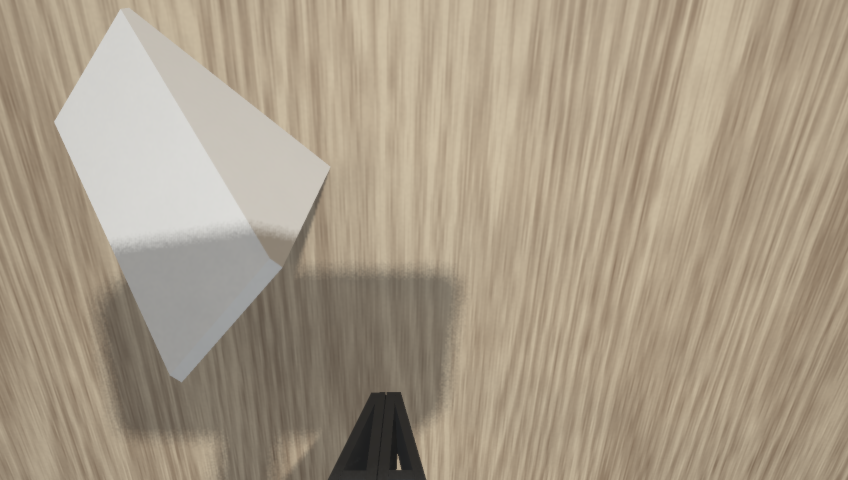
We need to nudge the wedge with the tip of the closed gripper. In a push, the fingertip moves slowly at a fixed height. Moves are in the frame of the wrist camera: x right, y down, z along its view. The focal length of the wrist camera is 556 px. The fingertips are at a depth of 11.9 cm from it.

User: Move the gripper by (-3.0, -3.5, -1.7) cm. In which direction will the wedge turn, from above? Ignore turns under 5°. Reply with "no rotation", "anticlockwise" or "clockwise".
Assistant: clockwise

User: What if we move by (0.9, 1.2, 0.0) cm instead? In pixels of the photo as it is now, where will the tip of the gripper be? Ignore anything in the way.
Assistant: (428, 475)

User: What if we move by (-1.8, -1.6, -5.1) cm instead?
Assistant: (214, 417)

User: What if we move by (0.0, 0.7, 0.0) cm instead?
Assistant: (387, 451)

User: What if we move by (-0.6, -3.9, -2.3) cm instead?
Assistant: (342, 232)

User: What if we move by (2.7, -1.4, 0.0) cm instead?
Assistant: (513, 353)
